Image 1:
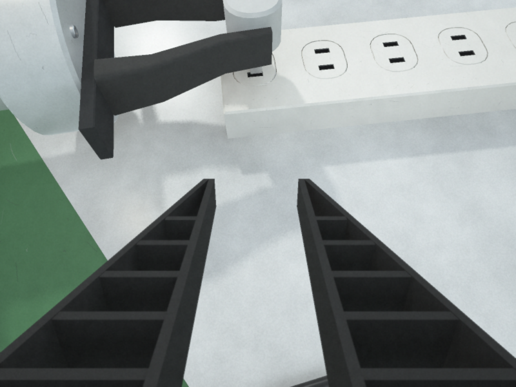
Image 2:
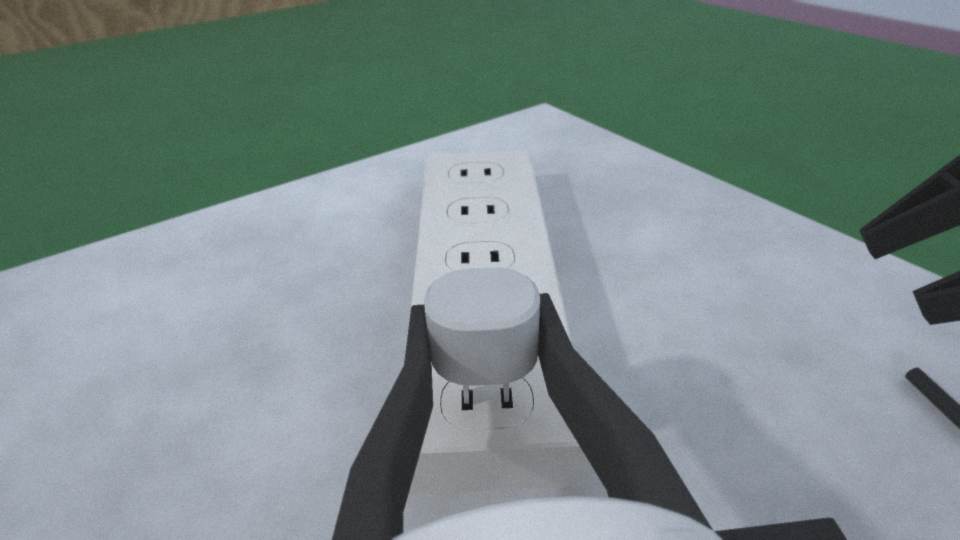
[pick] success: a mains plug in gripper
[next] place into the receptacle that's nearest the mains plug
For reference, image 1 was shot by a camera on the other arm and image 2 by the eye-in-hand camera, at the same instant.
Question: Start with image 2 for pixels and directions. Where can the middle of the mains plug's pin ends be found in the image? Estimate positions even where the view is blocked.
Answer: [486, 395]

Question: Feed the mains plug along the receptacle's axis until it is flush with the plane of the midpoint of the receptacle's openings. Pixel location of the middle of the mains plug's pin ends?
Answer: [486, 397]

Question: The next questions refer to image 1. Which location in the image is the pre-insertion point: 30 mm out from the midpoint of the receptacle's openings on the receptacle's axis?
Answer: [251, 17]

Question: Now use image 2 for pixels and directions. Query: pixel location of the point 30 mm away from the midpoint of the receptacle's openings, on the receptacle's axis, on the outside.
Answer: [483, 330]

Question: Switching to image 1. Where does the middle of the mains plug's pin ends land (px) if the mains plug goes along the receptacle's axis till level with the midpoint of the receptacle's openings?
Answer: [255, 65]

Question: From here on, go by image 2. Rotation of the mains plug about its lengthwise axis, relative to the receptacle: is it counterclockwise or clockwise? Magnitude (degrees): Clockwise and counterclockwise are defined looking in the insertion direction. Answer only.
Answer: 0°

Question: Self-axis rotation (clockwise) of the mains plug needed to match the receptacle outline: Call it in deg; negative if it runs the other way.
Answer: 0

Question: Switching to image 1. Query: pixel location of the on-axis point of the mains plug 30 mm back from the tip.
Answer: [252, 16]

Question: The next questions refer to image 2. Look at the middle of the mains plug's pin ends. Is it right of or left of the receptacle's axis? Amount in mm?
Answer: Left, 0.1 mm

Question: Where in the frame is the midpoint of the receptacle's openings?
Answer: [486, 398]

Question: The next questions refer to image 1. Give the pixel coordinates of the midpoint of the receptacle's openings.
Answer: [253, 65]

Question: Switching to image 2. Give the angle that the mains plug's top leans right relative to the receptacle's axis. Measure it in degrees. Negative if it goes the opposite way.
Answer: 0

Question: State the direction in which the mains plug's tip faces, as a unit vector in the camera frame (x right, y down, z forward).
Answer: [0.03, 0.79, 0.61]

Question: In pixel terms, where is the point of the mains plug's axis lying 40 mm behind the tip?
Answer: [482, 300]

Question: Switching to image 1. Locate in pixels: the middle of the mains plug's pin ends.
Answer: [255, 64]
